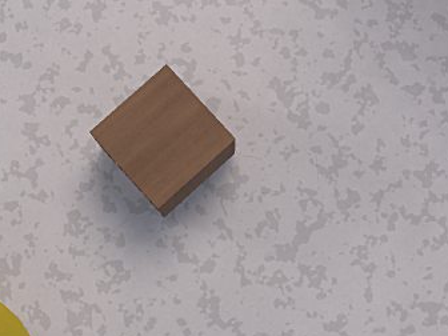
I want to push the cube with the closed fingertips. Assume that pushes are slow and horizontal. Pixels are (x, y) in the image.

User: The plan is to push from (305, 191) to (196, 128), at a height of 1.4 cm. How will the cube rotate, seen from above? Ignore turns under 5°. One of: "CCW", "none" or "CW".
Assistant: CCW
